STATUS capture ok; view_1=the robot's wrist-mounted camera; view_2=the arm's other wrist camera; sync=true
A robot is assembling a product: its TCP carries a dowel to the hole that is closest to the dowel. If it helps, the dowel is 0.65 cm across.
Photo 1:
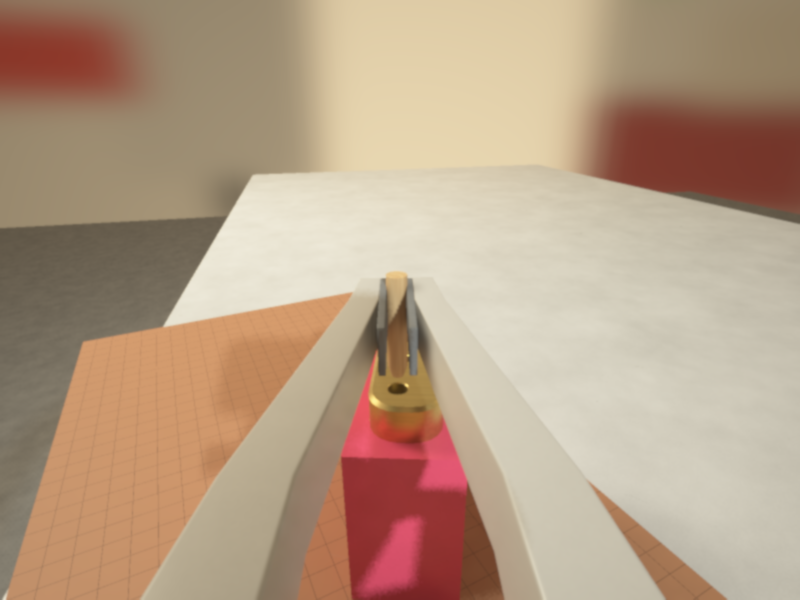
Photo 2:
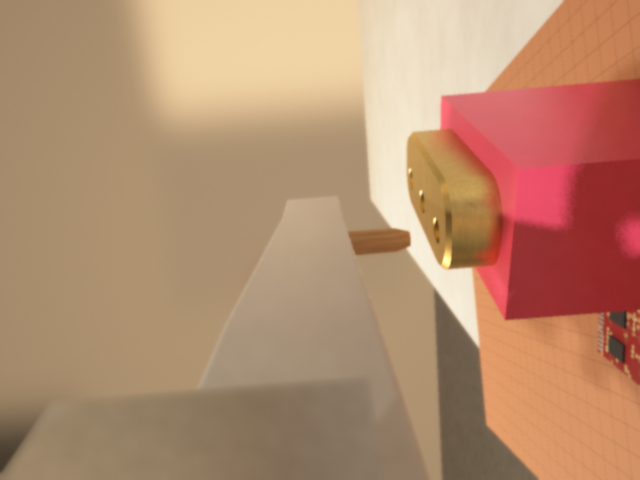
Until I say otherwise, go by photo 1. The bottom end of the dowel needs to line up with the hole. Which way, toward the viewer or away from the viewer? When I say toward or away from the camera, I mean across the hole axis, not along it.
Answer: Away
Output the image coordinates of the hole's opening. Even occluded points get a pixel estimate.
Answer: (397, 388)
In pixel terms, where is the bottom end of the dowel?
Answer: (397, 374)
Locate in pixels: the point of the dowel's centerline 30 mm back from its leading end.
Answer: (396, 289)
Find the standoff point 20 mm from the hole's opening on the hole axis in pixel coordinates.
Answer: (397, 336)
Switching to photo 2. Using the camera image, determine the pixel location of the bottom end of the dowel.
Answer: (409, 238)
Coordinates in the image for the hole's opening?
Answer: (436, 231)
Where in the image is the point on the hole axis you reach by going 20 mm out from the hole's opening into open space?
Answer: (362, 237)
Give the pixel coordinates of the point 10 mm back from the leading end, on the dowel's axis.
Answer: (371, 241)
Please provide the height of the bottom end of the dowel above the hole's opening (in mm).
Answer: 8 mm
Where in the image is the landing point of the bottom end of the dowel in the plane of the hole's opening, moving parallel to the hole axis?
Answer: (439, 236)
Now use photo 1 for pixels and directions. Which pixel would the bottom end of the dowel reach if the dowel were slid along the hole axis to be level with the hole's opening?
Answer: (398, 394)
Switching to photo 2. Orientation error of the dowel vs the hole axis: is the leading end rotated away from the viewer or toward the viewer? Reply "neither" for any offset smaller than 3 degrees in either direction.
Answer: neither
